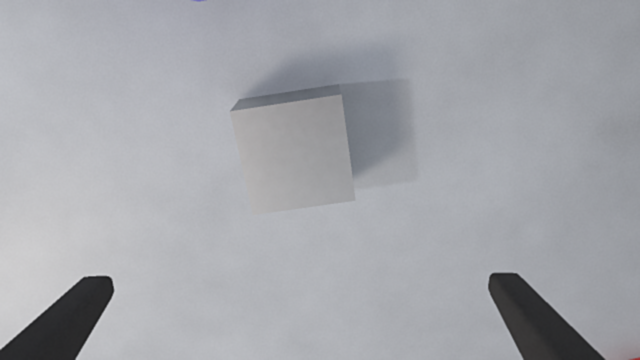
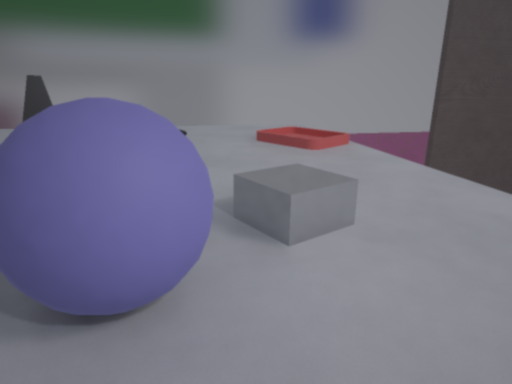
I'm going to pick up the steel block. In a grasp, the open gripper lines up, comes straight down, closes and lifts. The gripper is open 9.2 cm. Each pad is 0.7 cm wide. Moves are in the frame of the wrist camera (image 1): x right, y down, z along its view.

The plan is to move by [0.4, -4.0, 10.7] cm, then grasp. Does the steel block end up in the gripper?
Yes.
